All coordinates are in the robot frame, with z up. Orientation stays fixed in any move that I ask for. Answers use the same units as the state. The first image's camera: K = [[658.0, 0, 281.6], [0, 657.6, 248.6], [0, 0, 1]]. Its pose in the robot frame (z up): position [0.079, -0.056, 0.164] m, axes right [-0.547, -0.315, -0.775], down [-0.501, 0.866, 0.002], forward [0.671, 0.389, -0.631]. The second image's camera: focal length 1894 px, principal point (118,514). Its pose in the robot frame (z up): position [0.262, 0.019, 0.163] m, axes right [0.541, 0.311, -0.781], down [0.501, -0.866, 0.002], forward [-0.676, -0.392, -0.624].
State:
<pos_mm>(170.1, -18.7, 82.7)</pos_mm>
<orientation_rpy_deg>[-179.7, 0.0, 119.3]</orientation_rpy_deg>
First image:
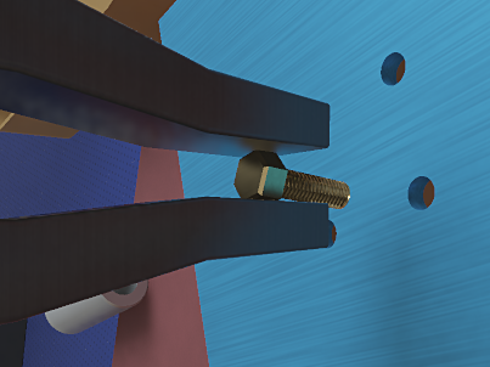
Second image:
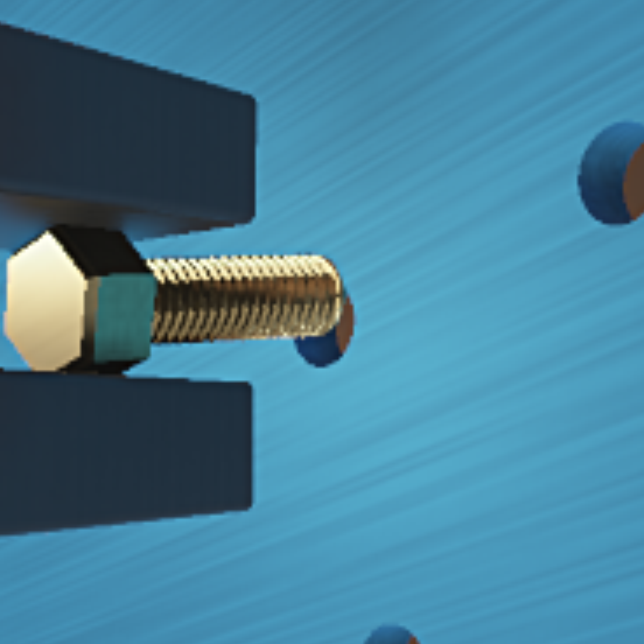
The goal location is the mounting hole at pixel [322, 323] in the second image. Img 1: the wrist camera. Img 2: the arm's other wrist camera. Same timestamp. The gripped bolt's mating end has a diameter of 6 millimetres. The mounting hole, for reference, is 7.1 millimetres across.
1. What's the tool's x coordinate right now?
170.1
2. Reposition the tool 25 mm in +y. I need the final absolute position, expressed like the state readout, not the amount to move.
(170.1, 6.3, 82.7)
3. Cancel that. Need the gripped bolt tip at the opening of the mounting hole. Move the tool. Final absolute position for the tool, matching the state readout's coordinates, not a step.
(160.4, -24.8, 70.8)
